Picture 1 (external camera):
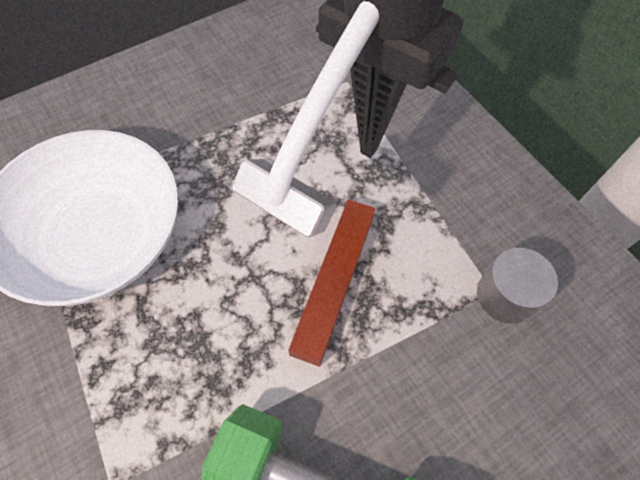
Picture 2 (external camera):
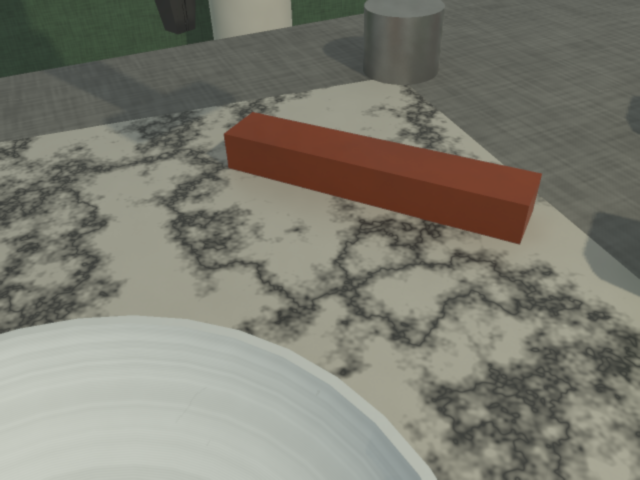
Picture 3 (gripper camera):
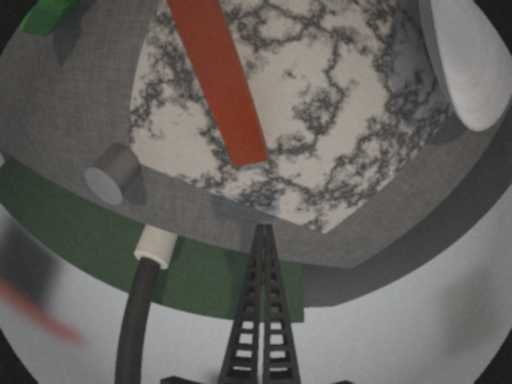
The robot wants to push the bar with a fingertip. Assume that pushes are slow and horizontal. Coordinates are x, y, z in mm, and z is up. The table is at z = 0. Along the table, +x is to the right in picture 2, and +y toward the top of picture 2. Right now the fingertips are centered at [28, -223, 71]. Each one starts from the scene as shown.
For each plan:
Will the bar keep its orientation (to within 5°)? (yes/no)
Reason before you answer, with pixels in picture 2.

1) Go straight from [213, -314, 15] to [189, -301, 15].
Center of mass: [371, 170]
Path: [580, 213] to [517, 198]
The line of the push goes through the center of mass.
That leaves almost no lever to turn it.
Answer: yes

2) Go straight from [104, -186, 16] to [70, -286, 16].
Center of mass: [371, 170]
Path: [330, 96] to [263, 185]
Looking along the push, its line passes 45 mm right of the center of mass.
Pushing on the right turns it counterclockwise.
Answer: no
